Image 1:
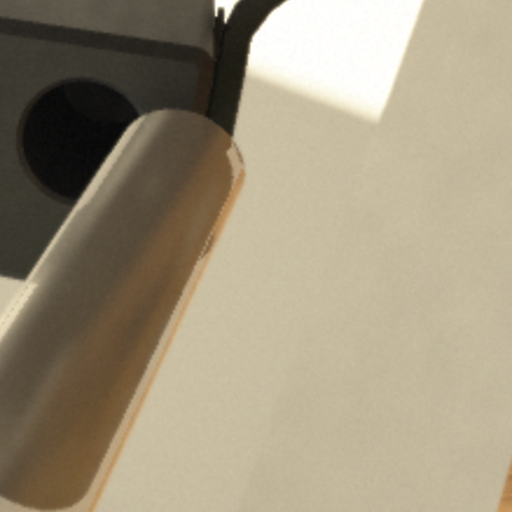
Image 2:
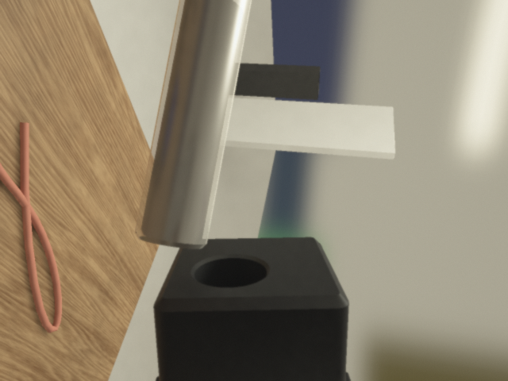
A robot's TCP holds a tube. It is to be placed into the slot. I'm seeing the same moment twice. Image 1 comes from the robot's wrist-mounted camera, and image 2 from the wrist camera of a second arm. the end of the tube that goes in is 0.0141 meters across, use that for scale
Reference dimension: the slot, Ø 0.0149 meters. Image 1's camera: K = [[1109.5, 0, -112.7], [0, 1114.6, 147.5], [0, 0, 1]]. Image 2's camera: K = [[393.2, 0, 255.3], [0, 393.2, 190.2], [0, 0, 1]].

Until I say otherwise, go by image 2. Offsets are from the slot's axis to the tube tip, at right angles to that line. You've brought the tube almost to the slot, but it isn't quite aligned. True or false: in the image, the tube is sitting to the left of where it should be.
True
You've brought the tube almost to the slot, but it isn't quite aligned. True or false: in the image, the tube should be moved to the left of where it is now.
False
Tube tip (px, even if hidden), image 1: [182, 162]
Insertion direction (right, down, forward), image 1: [0.27, -0.27, 0.92]
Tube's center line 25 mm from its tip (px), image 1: [110, 289]
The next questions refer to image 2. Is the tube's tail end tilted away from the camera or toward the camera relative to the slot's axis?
Away
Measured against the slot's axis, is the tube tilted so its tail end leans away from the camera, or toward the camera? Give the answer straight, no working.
Away
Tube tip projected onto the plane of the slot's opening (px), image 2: [172, 274]
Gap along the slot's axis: 6.8 mm
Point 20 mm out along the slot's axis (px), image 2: [227, 173]
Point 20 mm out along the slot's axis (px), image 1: [61, 194]
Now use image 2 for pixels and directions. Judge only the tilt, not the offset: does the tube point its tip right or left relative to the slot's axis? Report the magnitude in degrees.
13° left
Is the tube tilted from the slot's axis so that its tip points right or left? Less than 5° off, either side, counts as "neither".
Left
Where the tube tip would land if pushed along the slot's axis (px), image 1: [183, 145]
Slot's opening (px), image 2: [230, 269]
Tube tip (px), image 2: [170, 242]
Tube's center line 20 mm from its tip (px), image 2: [189, 143]
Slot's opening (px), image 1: [82, 143]
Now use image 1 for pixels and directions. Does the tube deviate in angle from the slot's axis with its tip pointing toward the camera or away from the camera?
Toward
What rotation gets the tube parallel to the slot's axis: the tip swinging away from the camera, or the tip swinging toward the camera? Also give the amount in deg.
16° away
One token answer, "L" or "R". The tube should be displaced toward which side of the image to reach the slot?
L
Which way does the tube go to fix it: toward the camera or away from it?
Away from the camera, 2.6 mm.
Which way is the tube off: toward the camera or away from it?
Toward the camera, 2.6 mm.
